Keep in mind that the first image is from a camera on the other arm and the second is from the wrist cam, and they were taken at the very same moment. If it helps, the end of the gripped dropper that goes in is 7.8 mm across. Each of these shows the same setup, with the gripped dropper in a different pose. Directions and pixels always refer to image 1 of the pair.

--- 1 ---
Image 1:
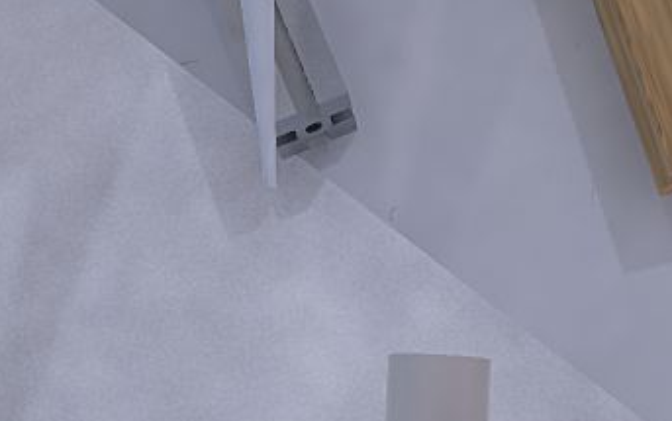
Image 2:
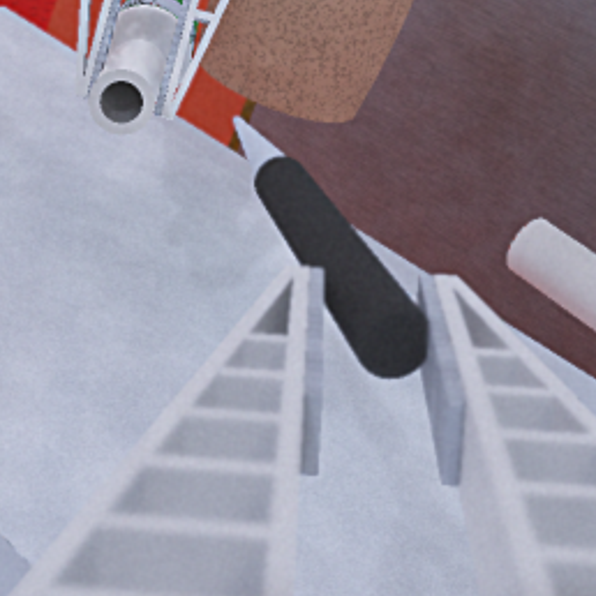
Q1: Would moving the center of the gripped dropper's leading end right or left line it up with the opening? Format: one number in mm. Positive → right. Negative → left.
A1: +25.5
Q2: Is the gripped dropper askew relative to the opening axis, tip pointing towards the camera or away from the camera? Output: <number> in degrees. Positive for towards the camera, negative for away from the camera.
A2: -1
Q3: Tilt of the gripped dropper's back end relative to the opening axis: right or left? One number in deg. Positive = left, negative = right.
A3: +7
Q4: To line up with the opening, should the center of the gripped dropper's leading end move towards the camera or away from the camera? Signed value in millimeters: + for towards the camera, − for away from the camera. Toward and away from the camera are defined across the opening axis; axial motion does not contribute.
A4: -6.1
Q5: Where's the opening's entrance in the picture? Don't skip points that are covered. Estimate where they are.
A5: (439, 357)

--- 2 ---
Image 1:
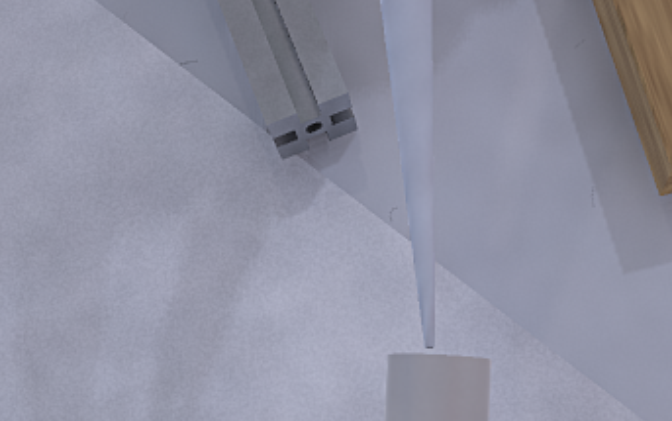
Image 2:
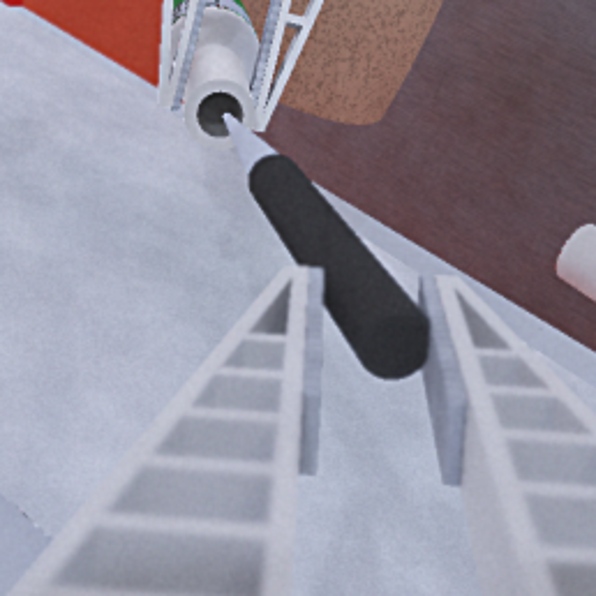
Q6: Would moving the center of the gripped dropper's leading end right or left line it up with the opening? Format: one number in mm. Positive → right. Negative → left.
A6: +1.4
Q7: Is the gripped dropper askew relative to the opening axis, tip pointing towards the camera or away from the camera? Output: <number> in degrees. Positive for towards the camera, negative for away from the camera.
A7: -1
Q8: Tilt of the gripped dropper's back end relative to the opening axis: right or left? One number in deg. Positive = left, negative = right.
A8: +6
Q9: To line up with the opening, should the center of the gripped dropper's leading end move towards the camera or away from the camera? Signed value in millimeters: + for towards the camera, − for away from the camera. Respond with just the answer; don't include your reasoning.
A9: -0.3
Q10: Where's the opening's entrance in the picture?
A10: (439, 357)

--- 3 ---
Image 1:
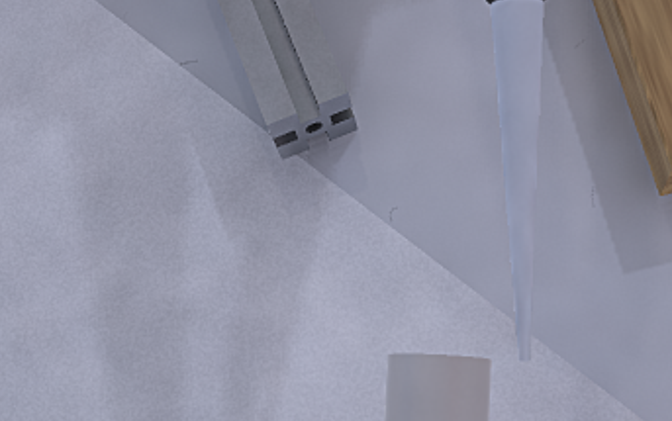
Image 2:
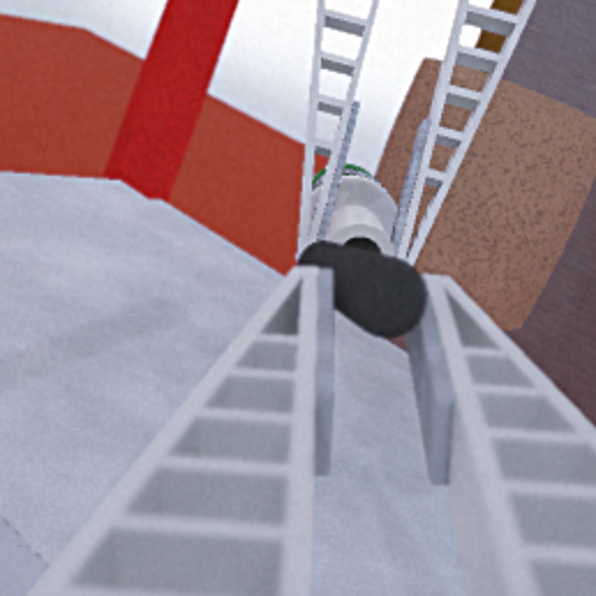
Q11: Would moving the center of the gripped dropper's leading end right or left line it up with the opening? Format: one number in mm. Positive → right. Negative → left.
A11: -12.4
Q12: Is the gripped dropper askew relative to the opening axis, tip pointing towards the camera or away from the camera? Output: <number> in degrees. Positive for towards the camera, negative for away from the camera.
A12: -6
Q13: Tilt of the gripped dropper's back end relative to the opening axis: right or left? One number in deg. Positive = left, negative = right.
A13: +3
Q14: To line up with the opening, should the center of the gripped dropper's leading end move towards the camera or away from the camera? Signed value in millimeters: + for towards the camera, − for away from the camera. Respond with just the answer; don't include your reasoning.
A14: +3.9
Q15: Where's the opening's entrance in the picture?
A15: (439, 357)
